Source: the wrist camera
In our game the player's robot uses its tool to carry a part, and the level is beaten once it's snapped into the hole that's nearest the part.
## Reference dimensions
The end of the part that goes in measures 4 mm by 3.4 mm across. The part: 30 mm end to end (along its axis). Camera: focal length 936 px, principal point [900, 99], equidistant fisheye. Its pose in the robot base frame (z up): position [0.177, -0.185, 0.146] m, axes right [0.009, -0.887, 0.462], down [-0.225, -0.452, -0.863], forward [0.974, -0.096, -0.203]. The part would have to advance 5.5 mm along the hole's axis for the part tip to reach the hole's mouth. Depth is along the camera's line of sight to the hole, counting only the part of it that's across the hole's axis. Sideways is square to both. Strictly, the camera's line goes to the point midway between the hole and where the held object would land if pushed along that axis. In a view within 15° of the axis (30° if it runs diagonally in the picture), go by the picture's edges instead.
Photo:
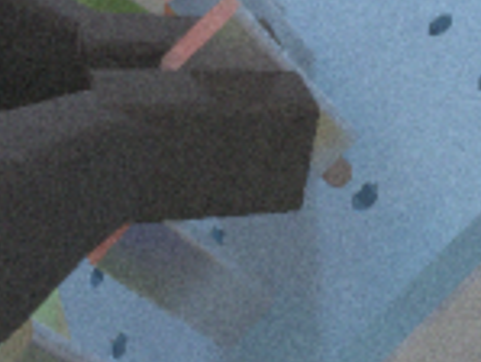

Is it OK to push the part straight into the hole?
Yes. It's lined up and straight, so slide it straight in.

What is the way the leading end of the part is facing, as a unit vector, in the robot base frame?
[0.68, -0.43, -0.60]

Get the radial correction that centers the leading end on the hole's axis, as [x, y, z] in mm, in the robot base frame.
[0.0, 0.0, 0.0]

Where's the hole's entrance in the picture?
[364, 197]

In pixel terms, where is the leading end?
[341, 176]

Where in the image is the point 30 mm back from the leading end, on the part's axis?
[199, 36]

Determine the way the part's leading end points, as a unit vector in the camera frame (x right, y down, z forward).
[0.12, 0.56, 0.82]

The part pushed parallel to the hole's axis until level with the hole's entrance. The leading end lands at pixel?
[364, 197]

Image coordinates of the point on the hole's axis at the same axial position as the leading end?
[341, 176]
